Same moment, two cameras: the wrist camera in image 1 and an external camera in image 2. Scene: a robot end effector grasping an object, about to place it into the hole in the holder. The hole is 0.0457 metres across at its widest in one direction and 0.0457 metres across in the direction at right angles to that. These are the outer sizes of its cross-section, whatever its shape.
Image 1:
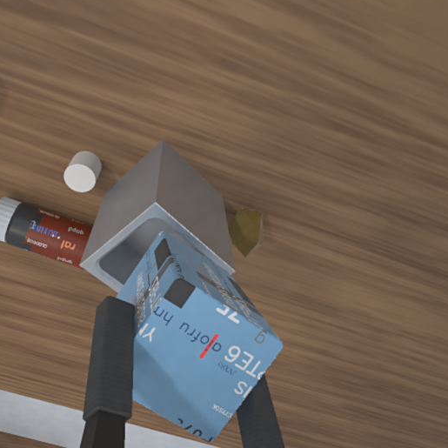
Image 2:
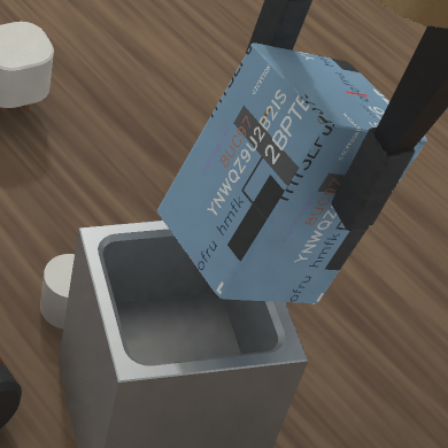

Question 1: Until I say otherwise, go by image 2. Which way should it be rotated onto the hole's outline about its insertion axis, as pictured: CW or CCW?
CW
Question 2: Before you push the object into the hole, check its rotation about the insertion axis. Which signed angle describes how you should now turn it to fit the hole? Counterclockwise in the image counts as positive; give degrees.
-11°
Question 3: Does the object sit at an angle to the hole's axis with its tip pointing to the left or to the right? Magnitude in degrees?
13° left
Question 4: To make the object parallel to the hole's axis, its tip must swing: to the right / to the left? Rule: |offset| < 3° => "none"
Right
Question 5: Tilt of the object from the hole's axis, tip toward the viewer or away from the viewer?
Toward
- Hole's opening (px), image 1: [156, 268]
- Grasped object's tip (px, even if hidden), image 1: [173, 286]
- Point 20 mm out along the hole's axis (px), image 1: [153, 298]
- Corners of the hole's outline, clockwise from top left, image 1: [94, 266], [155, 216], [220, 271], [156, 311]
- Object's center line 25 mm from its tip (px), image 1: [180, 310]
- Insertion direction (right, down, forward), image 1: [0.07, -0.52, 0.85]
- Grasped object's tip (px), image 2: [236, 256]
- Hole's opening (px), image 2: [189, 291]
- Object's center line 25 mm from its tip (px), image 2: [277, 189]
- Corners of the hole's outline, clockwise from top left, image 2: [99, 239], [239, 226], [284, 346], [133, 362]
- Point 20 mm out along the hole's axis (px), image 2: [200, 249]
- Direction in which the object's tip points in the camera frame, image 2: [-0.40, 0.81, 0.44]
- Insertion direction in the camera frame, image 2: [-0.07, 0.70, 0.71]
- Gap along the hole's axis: 17.8 mm
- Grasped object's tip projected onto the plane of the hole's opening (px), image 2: [225, 293]
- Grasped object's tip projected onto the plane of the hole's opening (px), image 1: [174, 260]
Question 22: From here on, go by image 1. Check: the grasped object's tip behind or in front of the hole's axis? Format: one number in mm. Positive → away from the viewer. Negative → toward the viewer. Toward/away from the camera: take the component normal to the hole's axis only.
-6.5
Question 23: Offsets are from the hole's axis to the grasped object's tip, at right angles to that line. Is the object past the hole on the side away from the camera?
No
